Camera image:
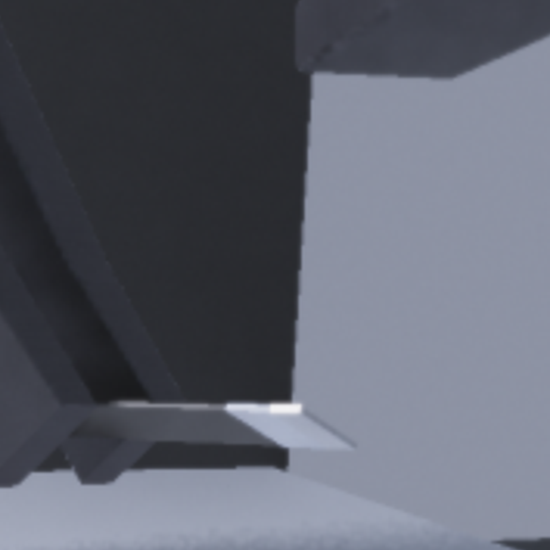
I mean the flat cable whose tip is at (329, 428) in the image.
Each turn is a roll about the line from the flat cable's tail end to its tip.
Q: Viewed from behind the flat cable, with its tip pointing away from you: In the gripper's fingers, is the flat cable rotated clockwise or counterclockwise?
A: Counterclockwise

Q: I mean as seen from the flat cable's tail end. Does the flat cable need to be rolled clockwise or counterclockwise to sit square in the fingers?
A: Clockwise

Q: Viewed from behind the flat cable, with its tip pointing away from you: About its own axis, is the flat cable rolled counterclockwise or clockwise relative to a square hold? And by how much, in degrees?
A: 19 deg counterclockwise
